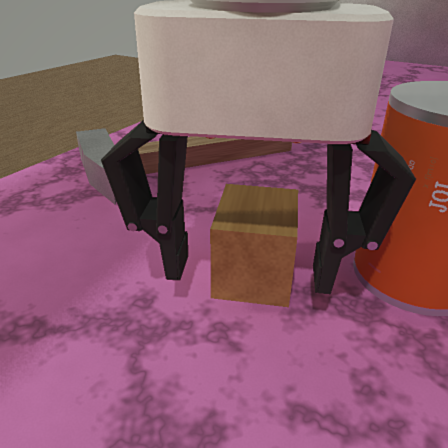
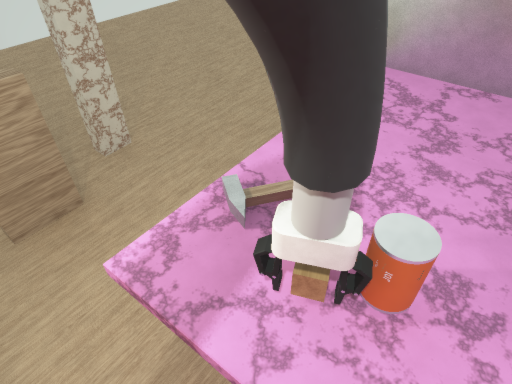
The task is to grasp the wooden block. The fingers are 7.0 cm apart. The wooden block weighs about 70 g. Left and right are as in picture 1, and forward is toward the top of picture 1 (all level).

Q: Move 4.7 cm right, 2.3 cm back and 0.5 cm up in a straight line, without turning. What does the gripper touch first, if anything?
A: The wooden block
